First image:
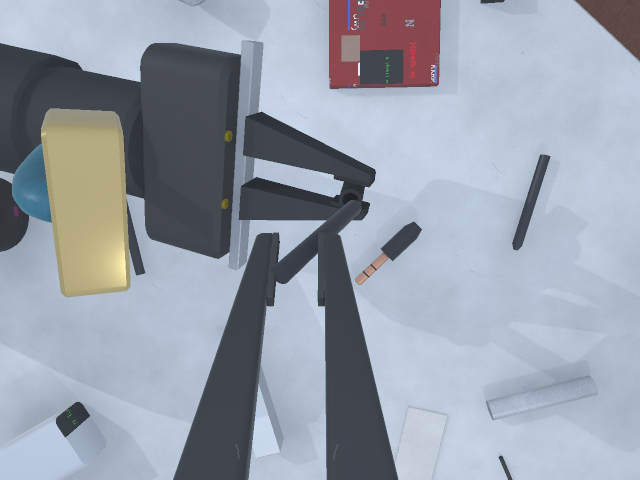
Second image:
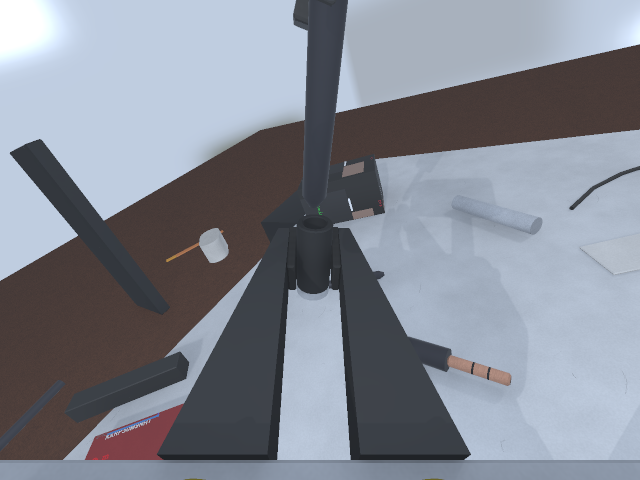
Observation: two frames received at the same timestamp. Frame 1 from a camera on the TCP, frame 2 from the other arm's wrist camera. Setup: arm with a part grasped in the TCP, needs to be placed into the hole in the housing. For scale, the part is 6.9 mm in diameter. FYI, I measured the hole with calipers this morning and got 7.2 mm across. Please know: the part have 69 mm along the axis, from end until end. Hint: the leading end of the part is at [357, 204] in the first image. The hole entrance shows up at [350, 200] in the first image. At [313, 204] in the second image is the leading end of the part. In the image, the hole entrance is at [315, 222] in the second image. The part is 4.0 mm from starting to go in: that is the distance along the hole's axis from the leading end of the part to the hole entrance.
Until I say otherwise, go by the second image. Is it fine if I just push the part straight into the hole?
No. Tilt the part's rear end 16.5° away from the camera, pivoting on its leading end. Move the part 0.6 mm right and 3.5 mm towards the camera. Then guide it straight in.
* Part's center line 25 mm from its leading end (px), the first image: [335, 224]
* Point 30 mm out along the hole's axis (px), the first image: [343, 227]
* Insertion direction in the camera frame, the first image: [0.15, -0.44, 0.89]
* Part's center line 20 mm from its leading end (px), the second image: [317, 145]
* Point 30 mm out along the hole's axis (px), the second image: [318, 114]
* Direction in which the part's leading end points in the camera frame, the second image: [-0.05, 0.65, 0.76]
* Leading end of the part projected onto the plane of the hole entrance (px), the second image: [313, 216]
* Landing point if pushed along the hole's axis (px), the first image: [358, 201]
